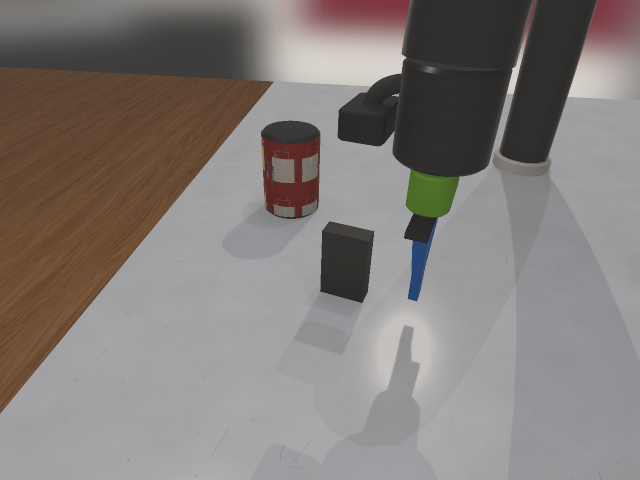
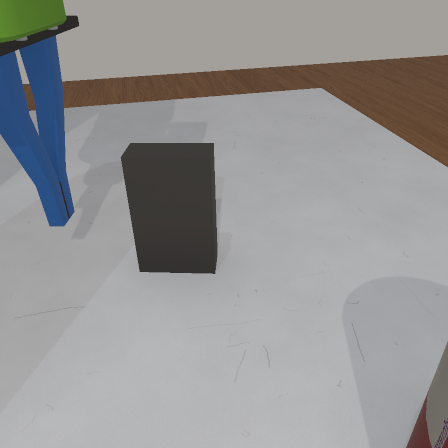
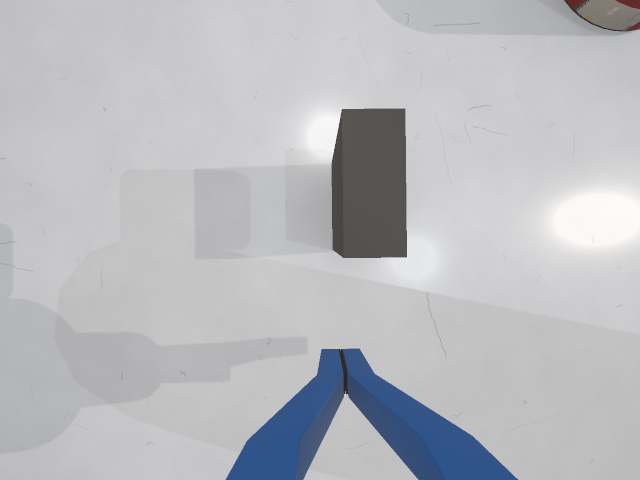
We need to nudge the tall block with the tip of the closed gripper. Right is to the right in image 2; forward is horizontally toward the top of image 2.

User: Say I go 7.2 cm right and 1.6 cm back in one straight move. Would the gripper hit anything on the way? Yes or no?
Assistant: Yes
